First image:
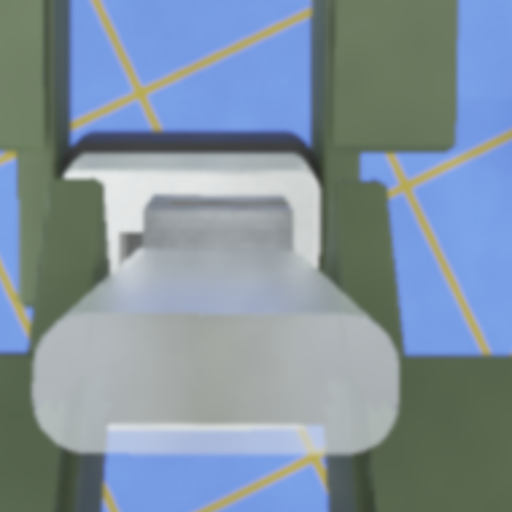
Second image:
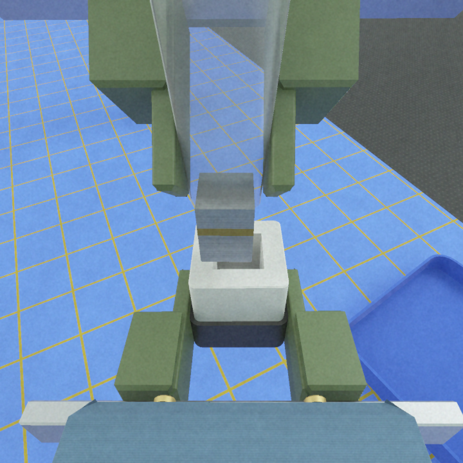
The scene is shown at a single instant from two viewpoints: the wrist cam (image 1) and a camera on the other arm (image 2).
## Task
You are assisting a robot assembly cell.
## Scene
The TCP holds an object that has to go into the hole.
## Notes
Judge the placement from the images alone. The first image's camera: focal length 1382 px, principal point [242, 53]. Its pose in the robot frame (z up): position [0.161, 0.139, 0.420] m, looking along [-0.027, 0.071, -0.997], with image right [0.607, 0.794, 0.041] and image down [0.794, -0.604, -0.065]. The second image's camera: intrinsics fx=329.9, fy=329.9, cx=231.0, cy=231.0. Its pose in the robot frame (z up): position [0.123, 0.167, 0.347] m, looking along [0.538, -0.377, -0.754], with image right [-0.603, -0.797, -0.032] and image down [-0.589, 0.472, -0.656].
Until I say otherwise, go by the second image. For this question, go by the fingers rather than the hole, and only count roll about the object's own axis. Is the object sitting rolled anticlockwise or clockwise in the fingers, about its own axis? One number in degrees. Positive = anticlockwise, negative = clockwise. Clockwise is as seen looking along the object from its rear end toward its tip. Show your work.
Across its tip, its midline runs from [204, 243] to [249, 243]
Square in the fingers, that would run from [204, 243] to [249, 243]
So it's rolled about 0°
=> 0
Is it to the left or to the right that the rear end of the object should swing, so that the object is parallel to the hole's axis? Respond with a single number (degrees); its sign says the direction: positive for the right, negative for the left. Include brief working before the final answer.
Tip at [227, 243]
50 mm back along its center line: [221, 53]
If it were straight, that would be at [218, 47]
The difference has a component of 3.1 px to the right
At about 5.67 px/mm, that's 3.1 / 5.67 = 0.5 mm
Its rear end leans asin(0.5 / 50) = 1° that way, so its tip points to the left
=> -1
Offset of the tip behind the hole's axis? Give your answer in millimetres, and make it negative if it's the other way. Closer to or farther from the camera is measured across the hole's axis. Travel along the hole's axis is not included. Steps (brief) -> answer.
The second image: tip at [227, 243], hole at [238, 250]
The first image: tip at [217, 259], hole at [188, 301]
Let g be the gap along the axis, d the offset away from the second image's camera, and s the offset to the right in the second image
s ≈ -3.3 mm
In the second image it looks 1.9 mm out along the axis: 0.69 g + 0.72 d + 0.02 s = 1.9
In the first image it looks -4.4 mm out along the axis: 0.22 g + 0.97 d + 0.06 s = -4.4
Solving: g = 9.7 mm, d = -6.5 mm
=> -6.5
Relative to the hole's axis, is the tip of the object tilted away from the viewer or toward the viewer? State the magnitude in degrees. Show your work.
If it were straight, the object would be seen about 45° from end-on
It's seen about 41° from end-on
Its rear end leans 45 - 41 = 4° toward the viewer, so its tip points away from the viewer
=> away, 4°
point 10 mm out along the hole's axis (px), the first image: [187, 322]
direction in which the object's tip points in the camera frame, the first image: [-0.02, 0.03, 1.00]
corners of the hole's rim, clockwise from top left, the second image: [214, 233], [261, 233], [264, 268], [212, 269]
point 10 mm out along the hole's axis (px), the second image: [238, 227]
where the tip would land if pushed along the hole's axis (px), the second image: [227, 266]
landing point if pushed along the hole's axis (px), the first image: [216, 243]
